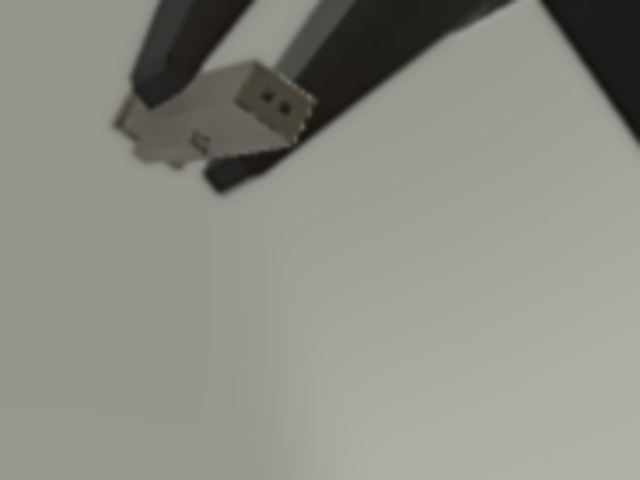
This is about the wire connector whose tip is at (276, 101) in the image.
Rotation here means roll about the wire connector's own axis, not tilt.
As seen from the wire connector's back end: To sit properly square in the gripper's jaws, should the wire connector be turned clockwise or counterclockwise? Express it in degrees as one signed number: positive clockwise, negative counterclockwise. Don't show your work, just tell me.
-16

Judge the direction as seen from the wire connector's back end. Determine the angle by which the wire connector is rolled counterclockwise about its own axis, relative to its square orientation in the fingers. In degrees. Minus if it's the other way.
-16
